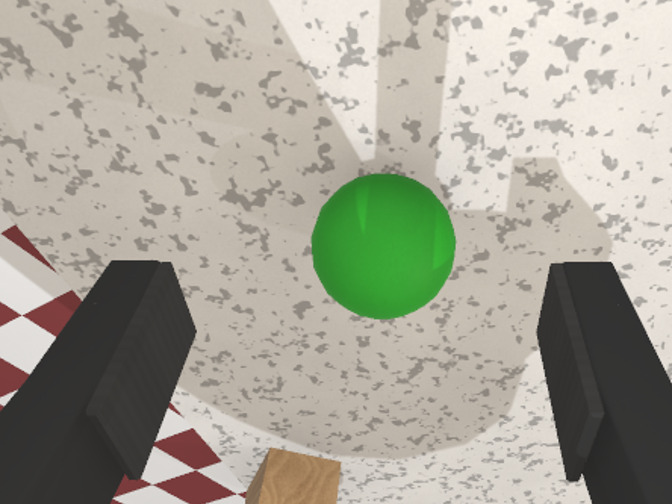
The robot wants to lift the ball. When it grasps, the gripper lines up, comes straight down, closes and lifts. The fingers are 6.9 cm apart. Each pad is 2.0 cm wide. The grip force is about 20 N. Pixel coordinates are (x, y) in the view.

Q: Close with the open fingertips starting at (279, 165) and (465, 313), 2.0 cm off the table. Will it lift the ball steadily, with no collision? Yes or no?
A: Yes
